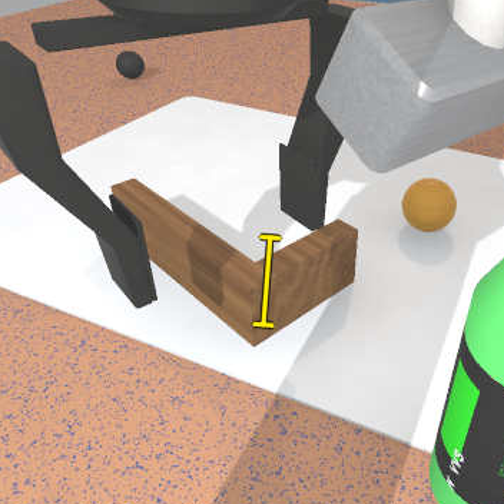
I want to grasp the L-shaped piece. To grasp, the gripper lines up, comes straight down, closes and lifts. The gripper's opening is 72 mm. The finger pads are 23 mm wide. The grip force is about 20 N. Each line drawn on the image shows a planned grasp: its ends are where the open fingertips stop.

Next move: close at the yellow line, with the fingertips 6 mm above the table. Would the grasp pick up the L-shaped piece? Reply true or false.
false
